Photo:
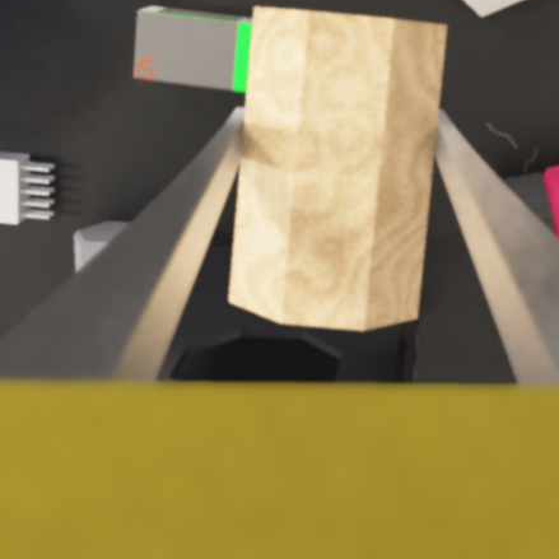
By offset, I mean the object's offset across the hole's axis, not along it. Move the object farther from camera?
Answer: Yes
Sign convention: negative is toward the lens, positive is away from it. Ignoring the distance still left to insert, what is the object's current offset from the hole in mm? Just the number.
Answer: -19.6
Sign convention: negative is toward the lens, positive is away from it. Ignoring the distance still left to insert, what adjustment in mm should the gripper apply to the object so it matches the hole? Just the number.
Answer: 19.6
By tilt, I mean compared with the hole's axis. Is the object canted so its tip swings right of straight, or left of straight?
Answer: Left
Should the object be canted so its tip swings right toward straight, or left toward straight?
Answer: Right
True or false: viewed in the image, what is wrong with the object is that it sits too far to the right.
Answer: True
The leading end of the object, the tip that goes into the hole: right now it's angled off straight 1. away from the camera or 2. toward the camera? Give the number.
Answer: 2
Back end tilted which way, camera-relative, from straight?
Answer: Away from the camera.
